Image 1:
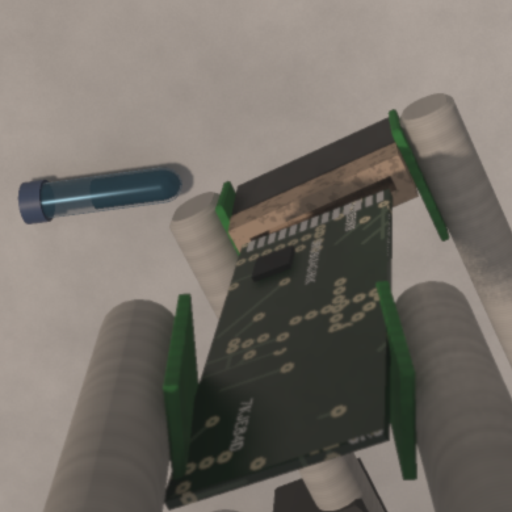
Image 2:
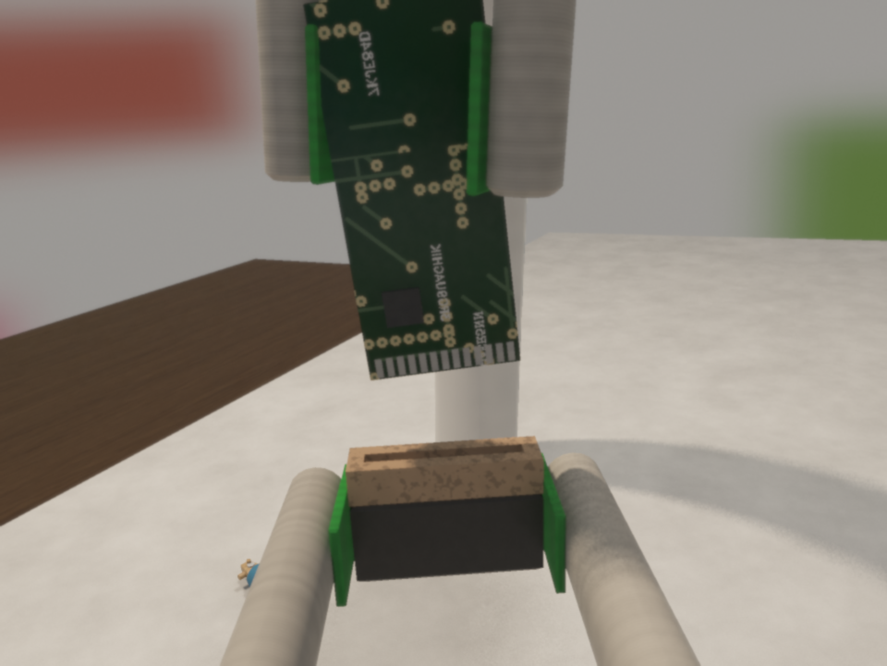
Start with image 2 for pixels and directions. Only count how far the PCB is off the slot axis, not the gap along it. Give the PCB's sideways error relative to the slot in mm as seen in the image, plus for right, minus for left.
+1.1 mm
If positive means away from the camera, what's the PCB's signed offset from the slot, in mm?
+5.1 mm
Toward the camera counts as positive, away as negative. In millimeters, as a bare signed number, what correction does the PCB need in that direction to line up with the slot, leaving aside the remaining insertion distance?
5.1
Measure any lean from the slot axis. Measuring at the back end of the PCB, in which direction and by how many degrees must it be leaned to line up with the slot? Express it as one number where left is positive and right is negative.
-4.9°
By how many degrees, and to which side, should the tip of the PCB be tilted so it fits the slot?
4.9° to the left
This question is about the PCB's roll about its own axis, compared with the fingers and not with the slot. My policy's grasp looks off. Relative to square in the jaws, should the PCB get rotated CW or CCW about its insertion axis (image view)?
CW
